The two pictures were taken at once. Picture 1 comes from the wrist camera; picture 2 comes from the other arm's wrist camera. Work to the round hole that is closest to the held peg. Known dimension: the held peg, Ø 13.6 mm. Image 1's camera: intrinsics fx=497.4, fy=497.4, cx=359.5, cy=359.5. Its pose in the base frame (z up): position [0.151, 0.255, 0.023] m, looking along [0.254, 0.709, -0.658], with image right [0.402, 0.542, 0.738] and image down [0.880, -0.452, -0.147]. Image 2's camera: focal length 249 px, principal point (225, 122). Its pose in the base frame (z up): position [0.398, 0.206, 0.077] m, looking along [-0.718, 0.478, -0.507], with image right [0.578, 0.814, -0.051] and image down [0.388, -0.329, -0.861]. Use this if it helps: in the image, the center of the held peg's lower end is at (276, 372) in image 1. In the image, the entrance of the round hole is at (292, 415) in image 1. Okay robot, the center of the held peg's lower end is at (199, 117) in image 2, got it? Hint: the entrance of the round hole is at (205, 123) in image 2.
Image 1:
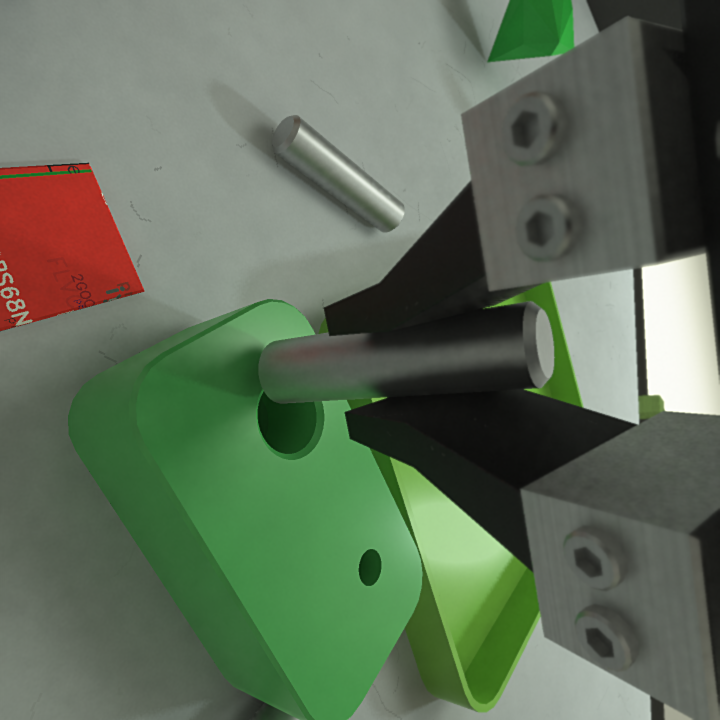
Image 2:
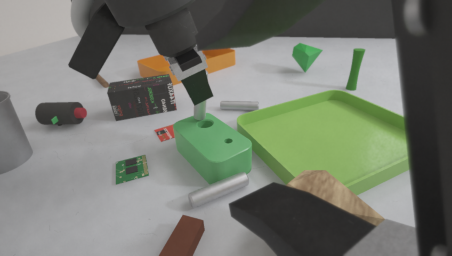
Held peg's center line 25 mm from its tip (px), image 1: (373, 361)
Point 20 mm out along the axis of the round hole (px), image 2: (203, 107)
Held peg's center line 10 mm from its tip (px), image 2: (199, 110)
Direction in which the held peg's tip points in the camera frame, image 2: [-0.09, 0.84, 0.53]
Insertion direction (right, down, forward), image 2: [0.05, 0.86, 0.51]
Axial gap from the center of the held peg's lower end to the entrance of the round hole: 2 mm
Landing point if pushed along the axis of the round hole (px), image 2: (199, 119)
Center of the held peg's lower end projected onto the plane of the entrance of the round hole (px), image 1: (269, 373)
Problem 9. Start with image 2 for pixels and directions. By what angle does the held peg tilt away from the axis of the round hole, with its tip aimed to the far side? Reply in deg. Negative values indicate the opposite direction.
+3.1
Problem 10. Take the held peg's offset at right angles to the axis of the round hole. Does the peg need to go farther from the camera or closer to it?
Closer to the camera, by 9 mm.
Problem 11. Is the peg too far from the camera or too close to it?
Too far from the camera, by 9 mm.
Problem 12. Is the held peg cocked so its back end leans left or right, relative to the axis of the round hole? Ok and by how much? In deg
Right, 8.0°
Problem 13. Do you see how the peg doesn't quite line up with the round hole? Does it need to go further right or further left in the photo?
It needs to go further right.
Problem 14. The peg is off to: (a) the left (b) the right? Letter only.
a
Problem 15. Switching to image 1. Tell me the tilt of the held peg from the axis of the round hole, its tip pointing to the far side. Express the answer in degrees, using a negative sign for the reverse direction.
-7.7
